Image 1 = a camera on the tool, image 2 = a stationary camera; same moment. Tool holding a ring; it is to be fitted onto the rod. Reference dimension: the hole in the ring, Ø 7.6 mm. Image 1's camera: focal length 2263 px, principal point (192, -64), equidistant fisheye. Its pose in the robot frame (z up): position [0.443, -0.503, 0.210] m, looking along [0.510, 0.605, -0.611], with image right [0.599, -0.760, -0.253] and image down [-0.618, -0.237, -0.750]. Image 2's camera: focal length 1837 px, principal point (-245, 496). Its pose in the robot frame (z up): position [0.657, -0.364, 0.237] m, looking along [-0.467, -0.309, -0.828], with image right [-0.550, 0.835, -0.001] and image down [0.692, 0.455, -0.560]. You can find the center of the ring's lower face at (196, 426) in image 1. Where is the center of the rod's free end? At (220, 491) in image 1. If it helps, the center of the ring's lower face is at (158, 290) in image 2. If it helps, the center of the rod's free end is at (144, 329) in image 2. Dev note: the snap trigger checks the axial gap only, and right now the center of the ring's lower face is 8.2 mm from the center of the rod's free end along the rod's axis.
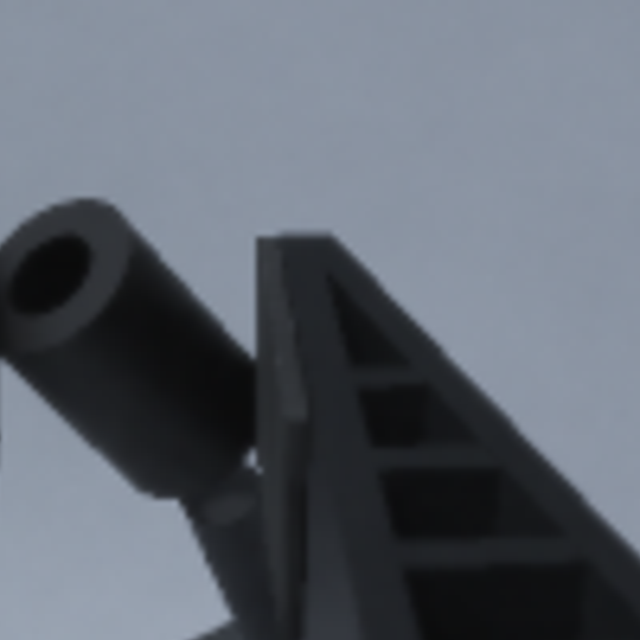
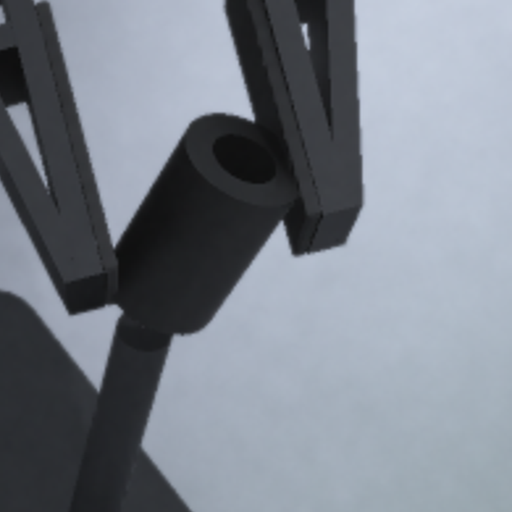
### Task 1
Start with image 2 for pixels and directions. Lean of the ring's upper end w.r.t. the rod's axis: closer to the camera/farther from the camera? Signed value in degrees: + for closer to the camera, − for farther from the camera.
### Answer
-8
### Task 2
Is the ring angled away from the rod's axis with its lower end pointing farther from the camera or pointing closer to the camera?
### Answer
Closer
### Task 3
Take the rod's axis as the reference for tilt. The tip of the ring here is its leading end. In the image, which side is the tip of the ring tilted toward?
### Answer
Left
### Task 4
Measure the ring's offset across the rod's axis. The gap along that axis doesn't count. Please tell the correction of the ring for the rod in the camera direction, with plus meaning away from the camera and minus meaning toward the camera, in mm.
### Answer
+1 mm
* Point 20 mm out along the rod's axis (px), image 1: (157, 343)
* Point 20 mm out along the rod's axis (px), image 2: (175, 218)
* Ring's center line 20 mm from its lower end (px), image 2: (236, 171)
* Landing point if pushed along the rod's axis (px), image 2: (146, 334)
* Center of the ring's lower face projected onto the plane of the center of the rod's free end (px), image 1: (220, 483)
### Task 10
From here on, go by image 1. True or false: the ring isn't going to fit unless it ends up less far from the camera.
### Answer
True
